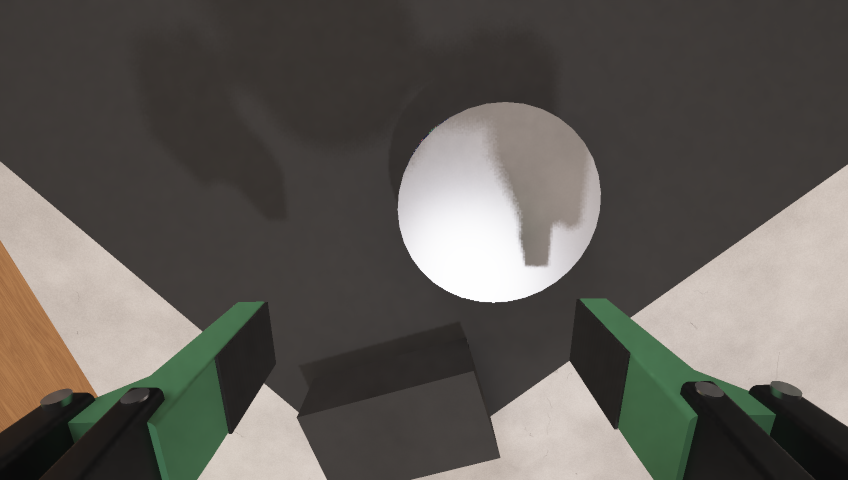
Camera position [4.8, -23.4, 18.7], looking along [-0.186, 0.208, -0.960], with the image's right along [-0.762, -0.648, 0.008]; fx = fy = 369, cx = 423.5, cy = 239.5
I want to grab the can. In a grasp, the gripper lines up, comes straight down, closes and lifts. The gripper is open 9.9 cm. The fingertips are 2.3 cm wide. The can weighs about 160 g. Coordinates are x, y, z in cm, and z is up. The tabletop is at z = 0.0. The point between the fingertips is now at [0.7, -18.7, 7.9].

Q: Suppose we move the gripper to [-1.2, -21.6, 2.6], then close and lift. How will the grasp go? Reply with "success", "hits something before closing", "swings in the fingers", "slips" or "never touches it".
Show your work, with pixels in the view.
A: Open fingertips: [387, 253] and [602, 251]
Their height above the table: 2.6 cm
Way in: clear.
The fingers overlap it by 0.9 cm from their tips.
Width at the pads: 8.1 cm
Once gripped, the pads press on it about 15° from head-on.
Weight: about 160 g
Center of mass: [491, 202], 2.1 cm horizontally from the middle of where it's gripped
The pads can hold that.
Answer: success
